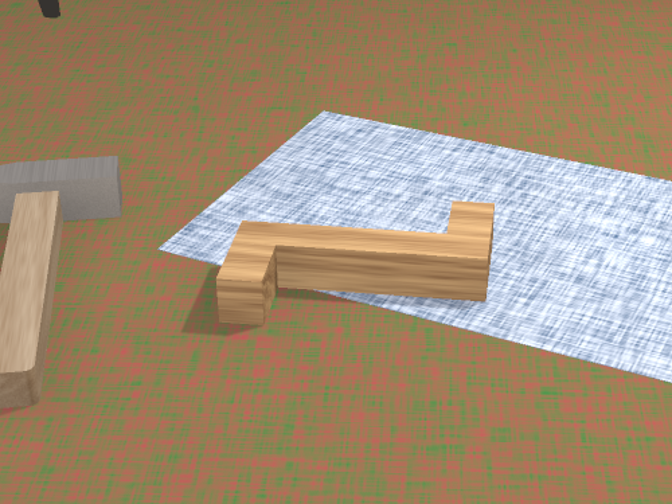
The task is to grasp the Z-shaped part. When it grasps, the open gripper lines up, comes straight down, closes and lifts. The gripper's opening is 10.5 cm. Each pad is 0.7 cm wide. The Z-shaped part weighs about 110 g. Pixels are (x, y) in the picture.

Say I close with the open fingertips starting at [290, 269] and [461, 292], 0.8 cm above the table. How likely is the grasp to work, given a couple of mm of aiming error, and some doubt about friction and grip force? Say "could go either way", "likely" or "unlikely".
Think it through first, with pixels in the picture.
Way in: a finger hits the Z-shaped part at [285, 241].
Answer: unlikely
